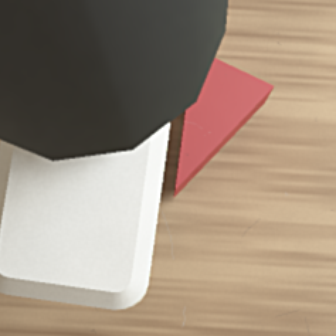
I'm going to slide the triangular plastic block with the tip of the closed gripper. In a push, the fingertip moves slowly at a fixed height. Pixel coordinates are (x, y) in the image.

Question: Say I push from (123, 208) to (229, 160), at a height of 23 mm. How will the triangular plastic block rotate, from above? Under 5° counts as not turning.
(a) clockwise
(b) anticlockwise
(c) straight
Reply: b
